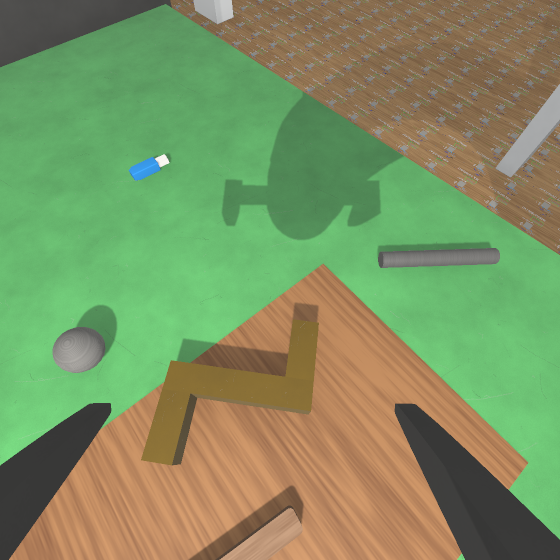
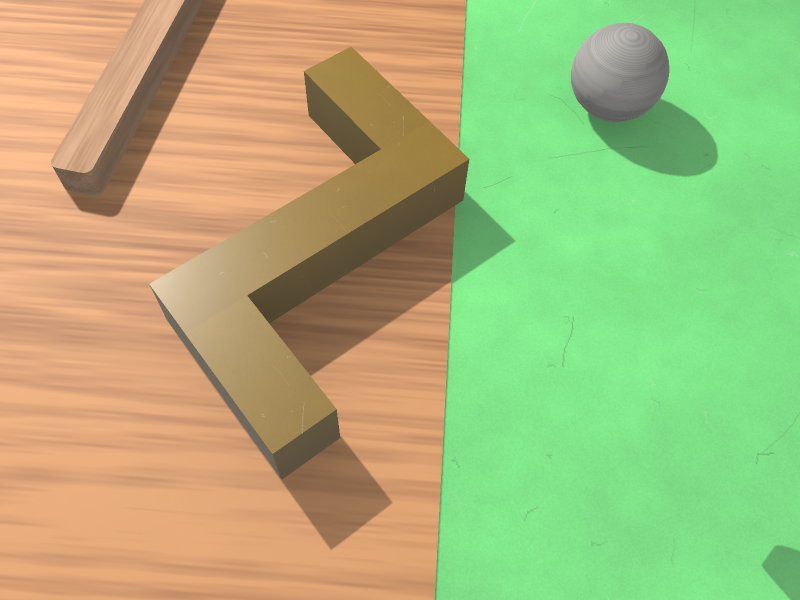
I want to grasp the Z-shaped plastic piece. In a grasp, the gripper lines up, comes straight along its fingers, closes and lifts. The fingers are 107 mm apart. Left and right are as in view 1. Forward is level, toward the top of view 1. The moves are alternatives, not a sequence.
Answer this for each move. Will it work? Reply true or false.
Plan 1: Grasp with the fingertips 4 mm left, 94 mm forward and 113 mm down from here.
false
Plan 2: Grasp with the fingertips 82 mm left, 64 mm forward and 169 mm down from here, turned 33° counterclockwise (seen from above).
false
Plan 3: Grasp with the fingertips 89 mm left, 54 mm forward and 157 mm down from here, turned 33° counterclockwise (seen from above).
false
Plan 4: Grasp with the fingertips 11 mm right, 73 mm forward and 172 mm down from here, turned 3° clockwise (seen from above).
true
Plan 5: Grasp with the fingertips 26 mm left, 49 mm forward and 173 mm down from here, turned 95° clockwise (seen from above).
true
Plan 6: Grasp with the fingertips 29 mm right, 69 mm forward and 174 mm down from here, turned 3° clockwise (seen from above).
true
